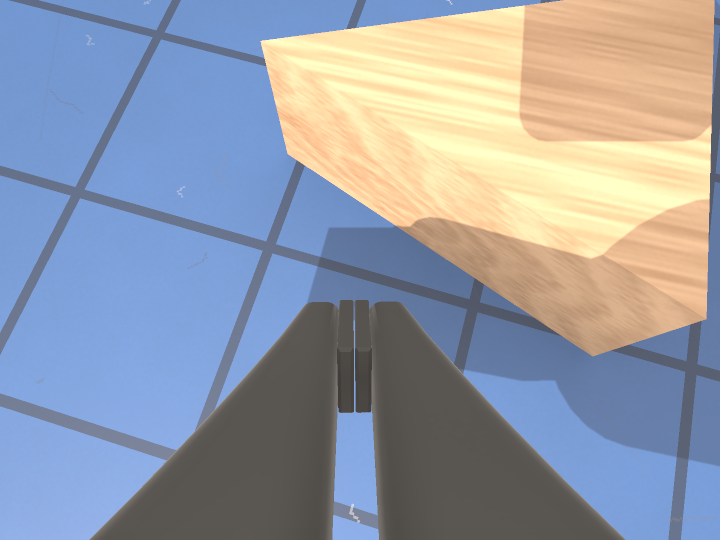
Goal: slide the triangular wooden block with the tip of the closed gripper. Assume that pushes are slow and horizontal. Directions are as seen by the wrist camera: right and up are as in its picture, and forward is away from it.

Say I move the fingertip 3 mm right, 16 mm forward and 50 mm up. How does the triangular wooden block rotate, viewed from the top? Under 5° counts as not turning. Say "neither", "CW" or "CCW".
CW

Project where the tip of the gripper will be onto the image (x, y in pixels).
[368, 77]

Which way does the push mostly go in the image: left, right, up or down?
up

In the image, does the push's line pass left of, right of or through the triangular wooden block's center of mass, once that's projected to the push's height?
Left of it

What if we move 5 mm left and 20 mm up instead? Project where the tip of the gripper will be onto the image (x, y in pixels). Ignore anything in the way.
[324, 213]

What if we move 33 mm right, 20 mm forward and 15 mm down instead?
[510, 387]

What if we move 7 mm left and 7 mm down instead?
[316, 369]
